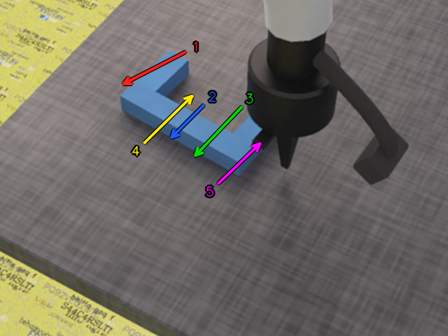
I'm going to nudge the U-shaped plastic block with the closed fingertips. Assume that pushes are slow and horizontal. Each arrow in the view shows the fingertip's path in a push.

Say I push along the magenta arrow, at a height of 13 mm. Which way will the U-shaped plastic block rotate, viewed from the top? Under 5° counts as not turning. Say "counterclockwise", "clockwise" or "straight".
counterclockwise
